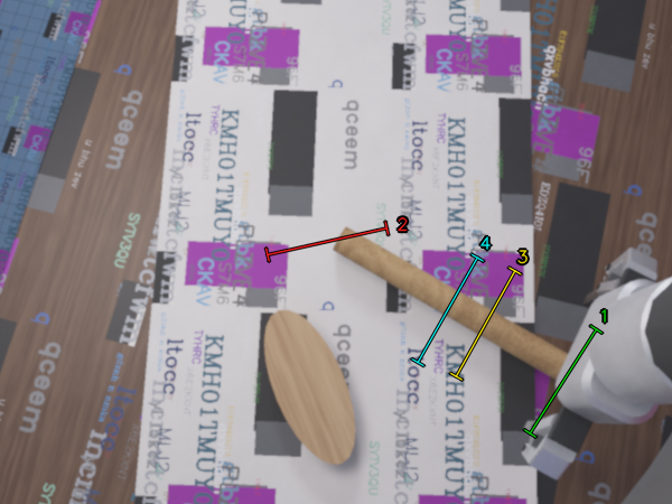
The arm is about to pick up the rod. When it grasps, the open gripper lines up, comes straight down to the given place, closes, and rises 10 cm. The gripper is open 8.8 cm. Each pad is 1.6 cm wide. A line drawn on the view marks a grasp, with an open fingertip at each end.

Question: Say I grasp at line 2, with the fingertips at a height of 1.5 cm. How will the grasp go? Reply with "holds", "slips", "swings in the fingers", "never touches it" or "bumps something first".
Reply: slips
